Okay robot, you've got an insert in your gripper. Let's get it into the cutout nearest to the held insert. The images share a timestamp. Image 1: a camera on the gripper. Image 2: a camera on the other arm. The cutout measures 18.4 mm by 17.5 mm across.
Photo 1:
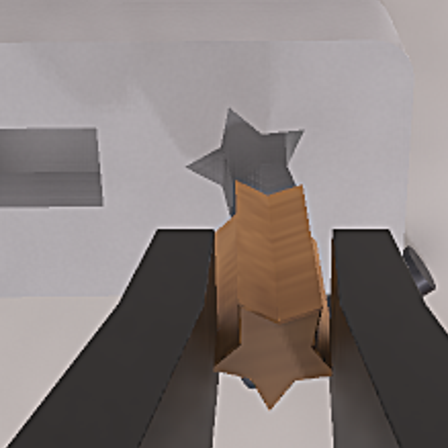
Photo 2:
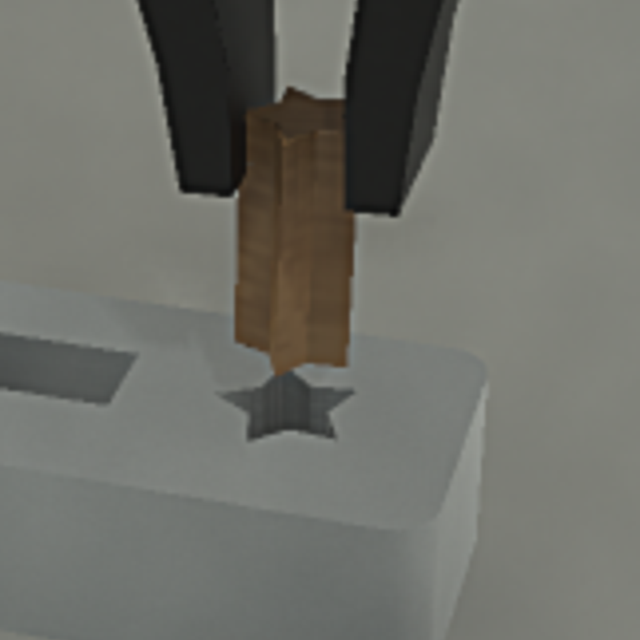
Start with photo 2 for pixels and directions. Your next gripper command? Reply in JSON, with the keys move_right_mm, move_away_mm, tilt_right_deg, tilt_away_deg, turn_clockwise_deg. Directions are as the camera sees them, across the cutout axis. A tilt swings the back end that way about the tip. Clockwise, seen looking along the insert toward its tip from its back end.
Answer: {"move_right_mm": -1.1, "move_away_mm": 3.8, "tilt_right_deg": -2, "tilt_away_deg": 0, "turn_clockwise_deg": 13}
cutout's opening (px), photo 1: [250, 166]
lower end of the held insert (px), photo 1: [265, 222]
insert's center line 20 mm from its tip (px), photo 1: [271, 297]
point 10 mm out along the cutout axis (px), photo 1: [250, 195]
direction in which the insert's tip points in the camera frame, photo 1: [-0.05, -0.45, 0.89]
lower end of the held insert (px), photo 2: [297, 346]
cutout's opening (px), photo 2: [287, 405]
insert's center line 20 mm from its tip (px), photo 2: [303, 205]
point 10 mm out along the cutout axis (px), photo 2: [288, 339]
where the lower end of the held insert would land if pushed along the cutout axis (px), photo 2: [296, 422]
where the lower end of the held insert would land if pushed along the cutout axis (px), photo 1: [264, 187]
